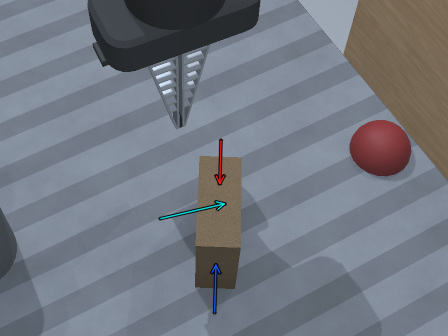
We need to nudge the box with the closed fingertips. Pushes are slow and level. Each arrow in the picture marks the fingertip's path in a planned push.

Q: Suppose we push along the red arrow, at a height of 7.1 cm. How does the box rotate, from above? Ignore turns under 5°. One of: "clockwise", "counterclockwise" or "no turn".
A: no turn

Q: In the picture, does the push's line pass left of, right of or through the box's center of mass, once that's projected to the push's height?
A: Through it

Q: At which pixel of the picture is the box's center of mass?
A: (217, 224)

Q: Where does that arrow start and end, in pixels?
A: From (221, 140) to (219, 183)
